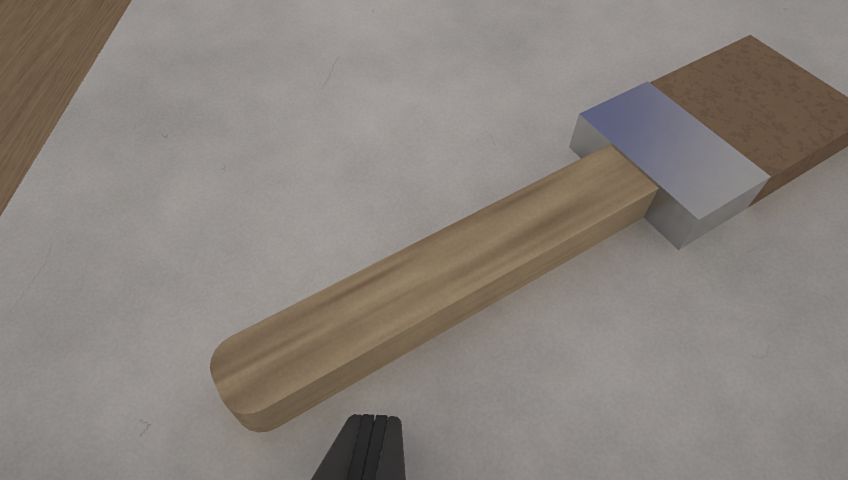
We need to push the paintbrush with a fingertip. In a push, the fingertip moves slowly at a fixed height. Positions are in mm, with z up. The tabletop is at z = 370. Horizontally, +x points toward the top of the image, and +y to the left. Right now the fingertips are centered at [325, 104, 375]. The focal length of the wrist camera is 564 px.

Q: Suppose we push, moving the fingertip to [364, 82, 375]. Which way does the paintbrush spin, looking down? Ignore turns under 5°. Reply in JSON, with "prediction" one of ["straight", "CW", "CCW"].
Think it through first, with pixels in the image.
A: The push goes from [375, 422] to [474, 262].
In the image, it goes mostly up.
The center of mass is at [618, 184]. Projected to the push's height, it's at [617, 188].
The push's line passes left of the center of mass.
Pushing up, left of the center of mass, turns it clockwise.
Answer: {"prediction": "CW"}
